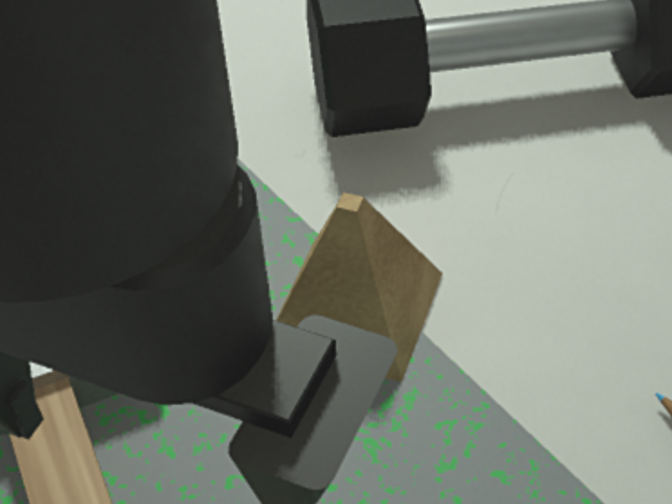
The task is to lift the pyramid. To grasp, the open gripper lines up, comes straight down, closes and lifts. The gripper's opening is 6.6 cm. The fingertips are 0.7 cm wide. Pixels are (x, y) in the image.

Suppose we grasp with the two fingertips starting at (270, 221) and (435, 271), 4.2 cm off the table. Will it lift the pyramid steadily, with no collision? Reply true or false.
true
